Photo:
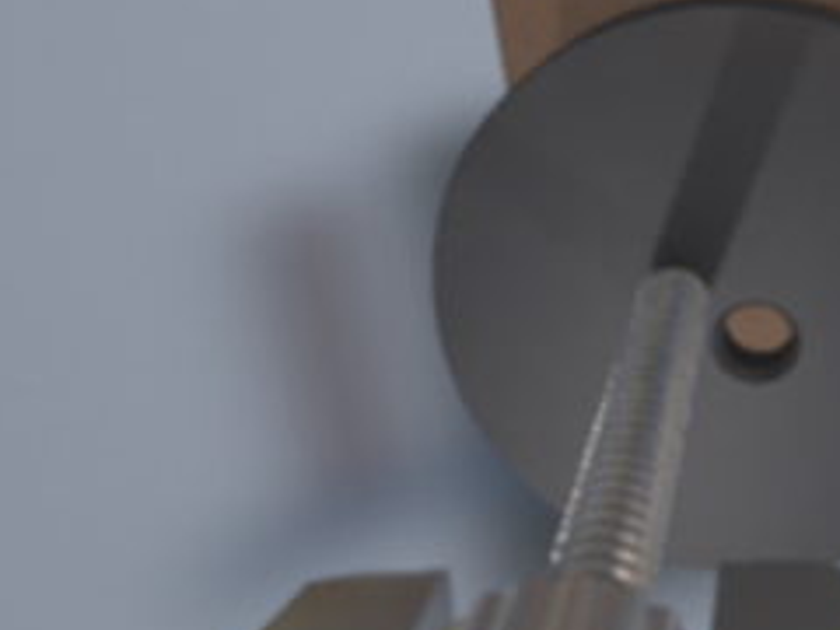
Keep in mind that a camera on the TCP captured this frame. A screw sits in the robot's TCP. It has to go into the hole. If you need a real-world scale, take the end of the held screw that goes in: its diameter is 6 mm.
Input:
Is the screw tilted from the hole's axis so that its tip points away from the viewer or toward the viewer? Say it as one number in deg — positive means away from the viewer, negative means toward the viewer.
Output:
0

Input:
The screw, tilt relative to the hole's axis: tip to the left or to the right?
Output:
left

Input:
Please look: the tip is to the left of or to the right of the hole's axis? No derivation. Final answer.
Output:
left

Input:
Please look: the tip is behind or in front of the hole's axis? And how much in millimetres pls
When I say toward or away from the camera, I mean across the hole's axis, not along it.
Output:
in front, 3.2 mm

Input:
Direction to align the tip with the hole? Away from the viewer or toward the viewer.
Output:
away

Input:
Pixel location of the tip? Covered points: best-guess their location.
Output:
x=674, y=298

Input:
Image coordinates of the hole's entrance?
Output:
x=755, y=343

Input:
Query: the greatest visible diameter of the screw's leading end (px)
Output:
69 px

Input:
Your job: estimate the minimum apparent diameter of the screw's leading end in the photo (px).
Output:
61 px

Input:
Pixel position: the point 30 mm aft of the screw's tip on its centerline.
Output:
x=602, y=579

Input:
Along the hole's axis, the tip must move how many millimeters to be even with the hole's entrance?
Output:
2.1 mm

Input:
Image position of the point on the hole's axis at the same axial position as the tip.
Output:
x=752, y=356

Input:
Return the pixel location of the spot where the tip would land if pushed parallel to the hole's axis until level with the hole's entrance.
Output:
x=678, y=286

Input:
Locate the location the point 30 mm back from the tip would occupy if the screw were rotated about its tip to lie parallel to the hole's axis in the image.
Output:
x=571, y=568
